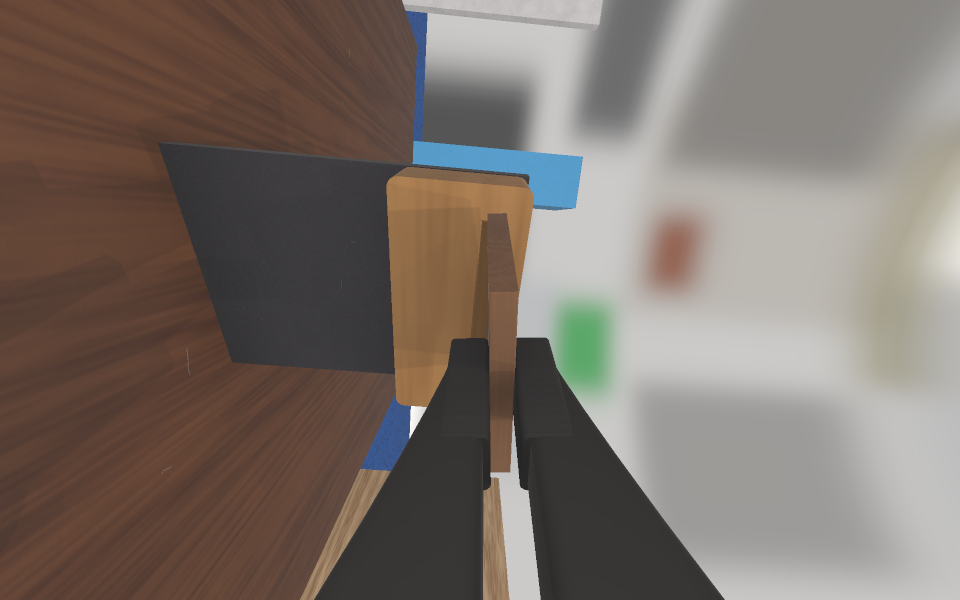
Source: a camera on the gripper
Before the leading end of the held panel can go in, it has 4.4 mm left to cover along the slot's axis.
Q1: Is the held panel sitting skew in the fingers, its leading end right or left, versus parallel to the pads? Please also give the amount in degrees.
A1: 0°
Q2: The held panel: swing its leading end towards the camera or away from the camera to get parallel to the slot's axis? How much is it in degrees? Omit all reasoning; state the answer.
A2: Away, 4°
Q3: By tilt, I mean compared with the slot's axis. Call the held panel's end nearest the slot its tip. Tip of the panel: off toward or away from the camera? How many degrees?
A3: Toward, 4°
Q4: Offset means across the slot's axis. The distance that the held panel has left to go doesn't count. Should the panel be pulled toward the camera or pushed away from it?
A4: pushed
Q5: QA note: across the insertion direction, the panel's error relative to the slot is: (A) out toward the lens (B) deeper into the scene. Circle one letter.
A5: A
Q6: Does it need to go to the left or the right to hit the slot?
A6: left
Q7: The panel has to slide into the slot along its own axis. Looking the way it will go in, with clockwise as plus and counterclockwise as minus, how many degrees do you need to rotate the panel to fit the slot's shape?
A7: +6°
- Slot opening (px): (483, 304)
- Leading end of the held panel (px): (496, 298)
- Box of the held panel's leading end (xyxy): [487, 212, 506, 363]
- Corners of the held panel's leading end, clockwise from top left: (487, 213), (506, 212), (503, 362), (488, 363)
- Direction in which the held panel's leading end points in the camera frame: [0.01, -0.55, 0.84]
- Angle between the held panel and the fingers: 4°
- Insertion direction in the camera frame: [0.01, -0.48, 0.88]
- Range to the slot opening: 12.9 cm
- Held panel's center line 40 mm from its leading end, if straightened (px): (501, 373)
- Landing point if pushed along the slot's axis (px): (496, 292)
